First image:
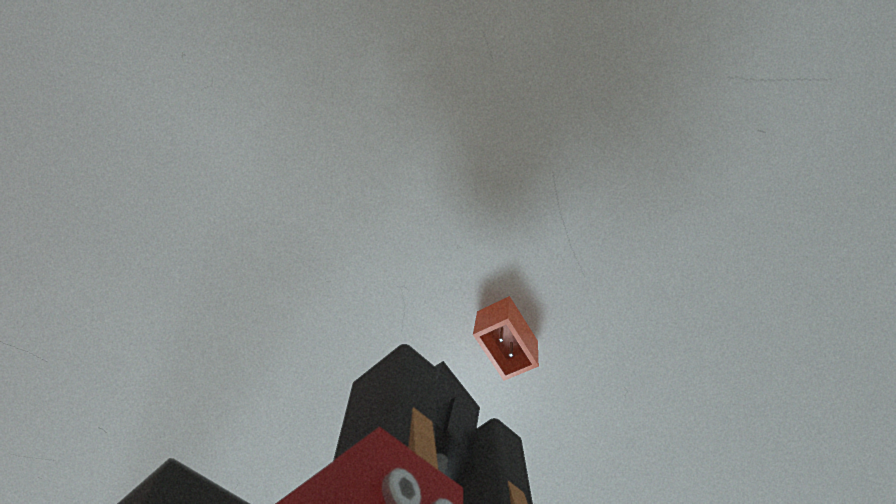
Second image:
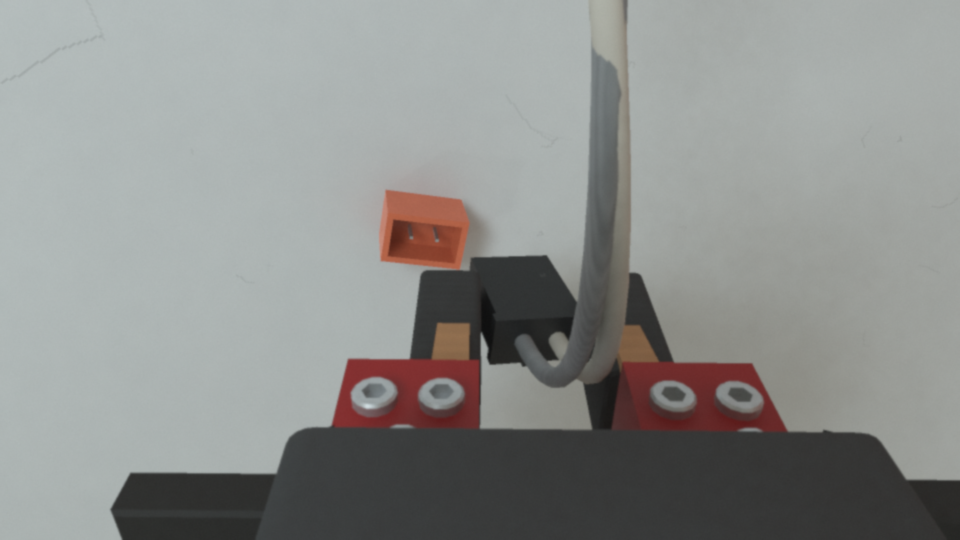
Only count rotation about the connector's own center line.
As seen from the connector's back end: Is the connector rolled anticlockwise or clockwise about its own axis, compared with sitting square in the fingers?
Clockwise
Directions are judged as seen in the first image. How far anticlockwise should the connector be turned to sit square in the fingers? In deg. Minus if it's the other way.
5
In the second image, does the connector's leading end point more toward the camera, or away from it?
Away
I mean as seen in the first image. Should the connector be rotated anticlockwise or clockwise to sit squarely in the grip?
Anticlockwise
